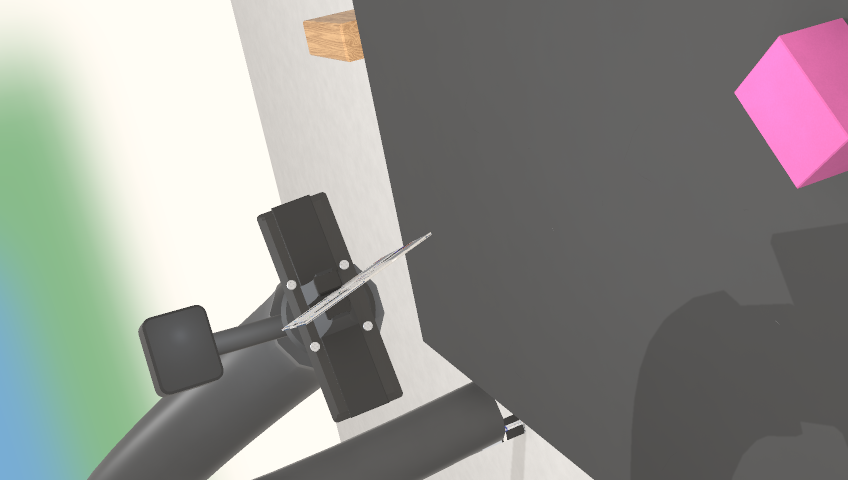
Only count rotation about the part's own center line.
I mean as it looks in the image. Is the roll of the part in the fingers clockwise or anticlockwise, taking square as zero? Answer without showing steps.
Anticlockwise

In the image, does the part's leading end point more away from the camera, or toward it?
Toward
